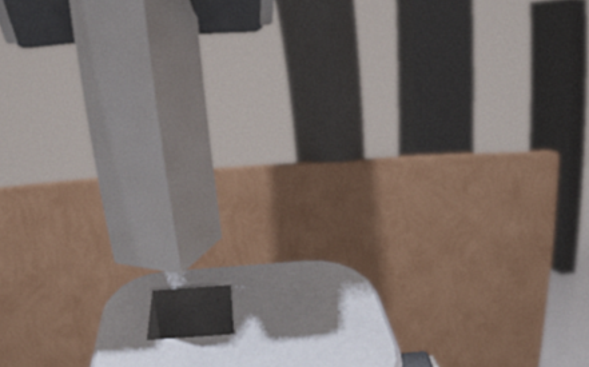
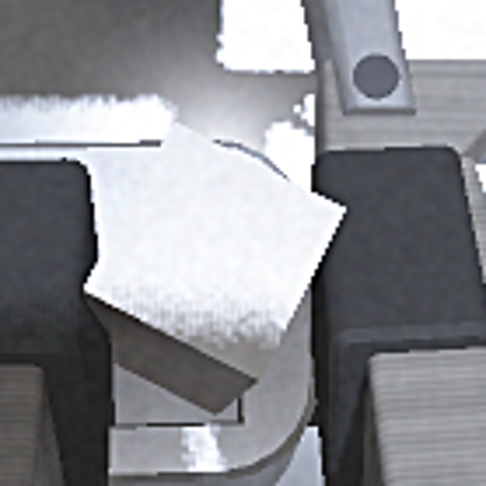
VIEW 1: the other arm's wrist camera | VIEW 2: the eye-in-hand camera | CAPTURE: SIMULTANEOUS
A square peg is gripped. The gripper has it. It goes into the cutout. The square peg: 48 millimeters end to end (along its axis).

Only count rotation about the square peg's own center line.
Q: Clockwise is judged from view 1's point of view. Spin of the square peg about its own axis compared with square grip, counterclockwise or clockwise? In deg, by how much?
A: clockwise, 29.1°
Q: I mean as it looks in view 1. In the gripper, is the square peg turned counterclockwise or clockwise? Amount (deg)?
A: clockwise, 29.1°
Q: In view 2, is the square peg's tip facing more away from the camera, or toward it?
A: away
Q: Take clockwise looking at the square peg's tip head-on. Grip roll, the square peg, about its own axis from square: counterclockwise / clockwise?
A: counterclockwise
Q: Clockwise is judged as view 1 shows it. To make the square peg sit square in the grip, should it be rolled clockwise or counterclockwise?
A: counterclockwise
